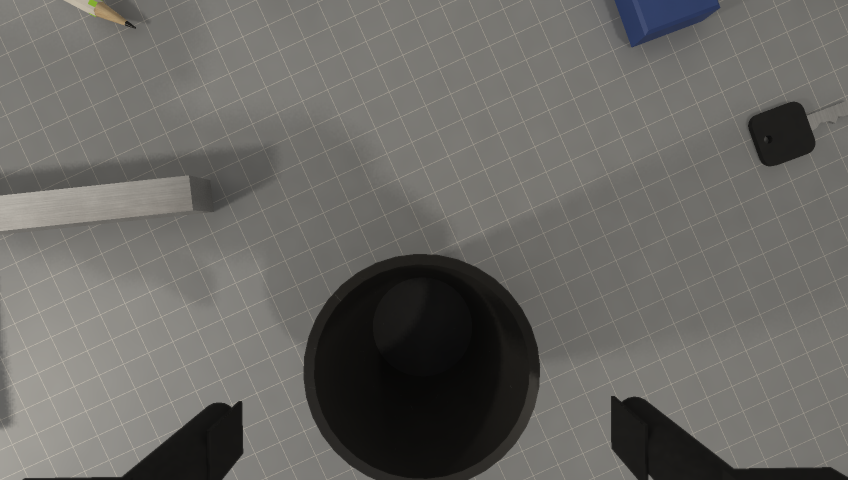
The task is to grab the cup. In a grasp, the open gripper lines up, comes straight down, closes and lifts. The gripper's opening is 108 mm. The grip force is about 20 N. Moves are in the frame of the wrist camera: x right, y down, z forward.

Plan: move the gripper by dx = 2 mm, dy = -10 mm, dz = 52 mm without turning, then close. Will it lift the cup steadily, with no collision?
Yes

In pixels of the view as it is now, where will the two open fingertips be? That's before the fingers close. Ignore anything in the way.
[293, 354] and [569, 350]

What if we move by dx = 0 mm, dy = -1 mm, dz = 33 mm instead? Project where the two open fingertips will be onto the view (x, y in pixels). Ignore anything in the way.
[274, 392] and [578, 388]

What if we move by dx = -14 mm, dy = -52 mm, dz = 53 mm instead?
[252, 248] and [527, 244]
